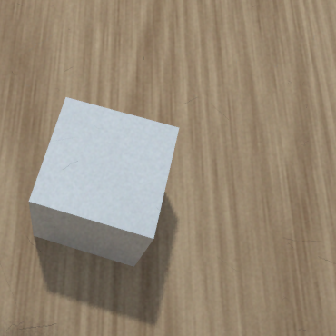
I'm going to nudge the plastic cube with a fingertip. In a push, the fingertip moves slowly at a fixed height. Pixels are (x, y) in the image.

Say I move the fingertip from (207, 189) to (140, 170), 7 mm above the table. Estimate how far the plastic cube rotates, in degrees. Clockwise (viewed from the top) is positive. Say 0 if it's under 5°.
-12
